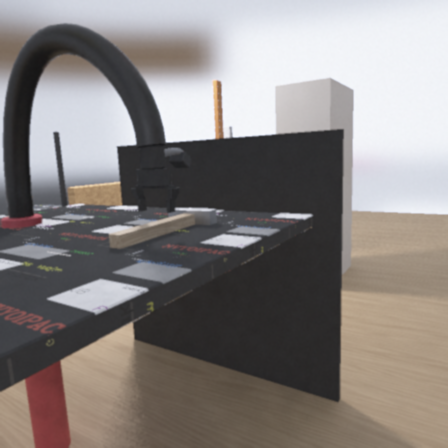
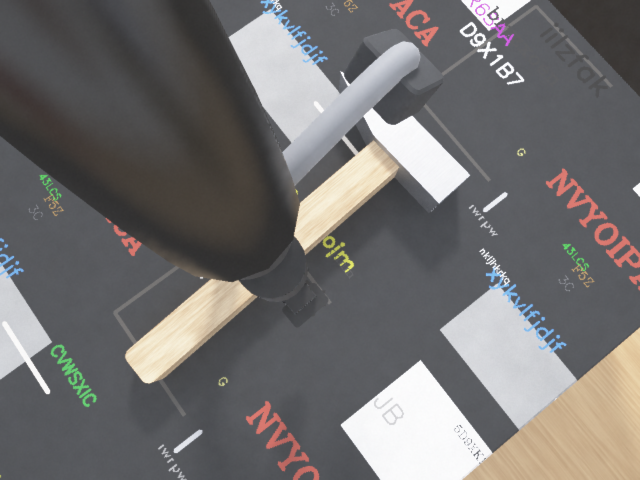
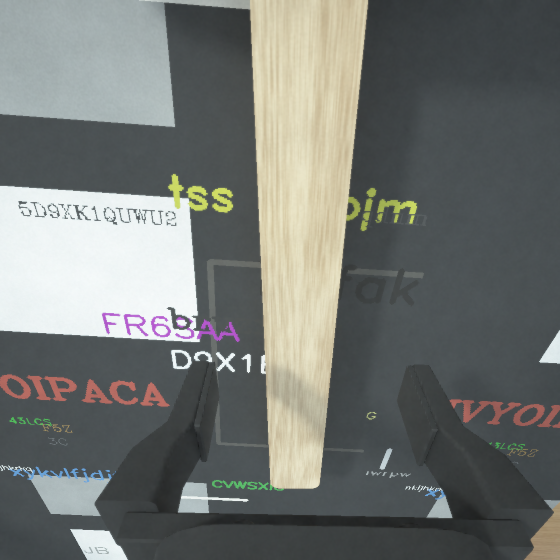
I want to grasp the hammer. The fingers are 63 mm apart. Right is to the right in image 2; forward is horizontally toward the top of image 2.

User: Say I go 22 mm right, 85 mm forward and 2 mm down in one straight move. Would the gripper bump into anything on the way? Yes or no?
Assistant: No
